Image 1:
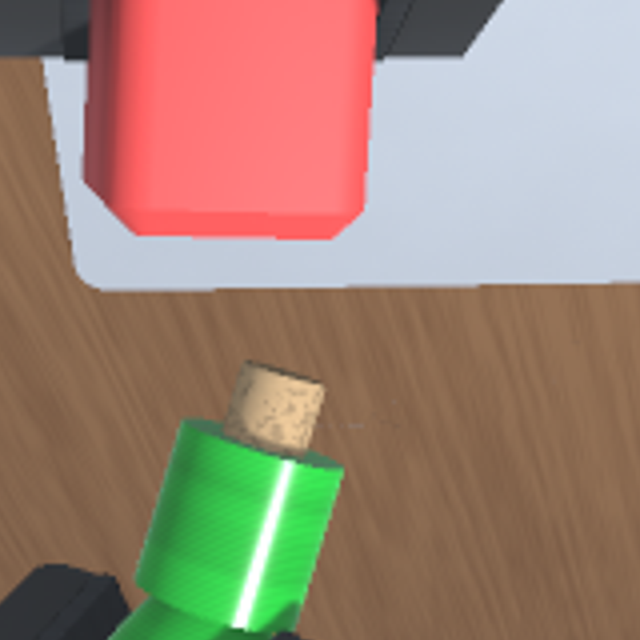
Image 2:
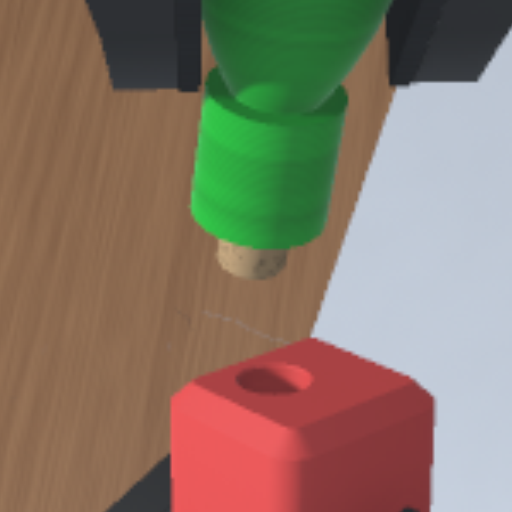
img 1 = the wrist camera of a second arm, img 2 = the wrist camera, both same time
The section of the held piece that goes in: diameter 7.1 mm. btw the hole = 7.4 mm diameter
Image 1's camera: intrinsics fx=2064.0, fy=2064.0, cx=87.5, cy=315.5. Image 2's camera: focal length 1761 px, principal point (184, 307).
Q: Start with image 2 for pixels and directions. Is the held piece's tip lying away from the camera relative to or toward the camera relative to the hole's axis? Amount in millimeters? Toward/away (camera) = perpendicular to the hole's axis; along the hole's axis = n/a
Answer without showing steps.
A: away, 3 mm
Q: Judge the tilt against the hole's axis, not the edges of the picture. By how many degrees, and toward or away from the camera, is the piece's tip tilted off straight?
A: 13.3 degrees, away from the camera.
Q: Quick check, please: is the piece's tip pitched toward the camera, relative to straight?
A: No
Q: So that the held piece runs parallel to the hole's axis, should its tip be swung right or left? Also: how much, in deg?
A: right, 7.2 degrees
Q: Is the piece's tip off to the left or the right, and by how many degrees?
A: The left, 7.2°
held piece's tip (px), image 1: (284, 372)
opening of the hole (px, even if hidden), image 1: (248, 226)
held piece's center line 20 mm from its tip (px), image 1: (213, 605)
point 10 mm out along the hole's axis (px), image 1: (241, 349)
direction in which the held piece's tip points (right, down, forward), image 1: [0.28, -0.96, -0.08]
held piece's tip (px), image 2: (251, 261)
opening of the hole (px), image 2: (273, 378)
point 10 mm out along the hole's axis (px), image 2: (274, 288)
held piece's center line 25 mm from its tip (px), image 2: (284, 41)
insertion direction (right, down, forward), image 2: [0.01, 0.93, 0.37]
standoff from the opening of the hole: 12 mm
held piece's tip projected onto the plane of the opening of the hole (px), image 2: (251, 367)
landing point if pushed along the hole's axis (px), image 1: (292, 227)
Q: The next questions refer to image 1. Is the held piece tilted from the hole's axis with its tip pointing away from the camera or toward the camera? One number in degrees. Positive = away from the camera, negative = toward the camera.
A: +6.6
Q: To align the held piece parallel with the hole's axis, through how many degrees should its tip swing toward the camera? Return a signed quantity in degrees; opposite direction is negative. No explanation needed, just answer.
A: +6.6
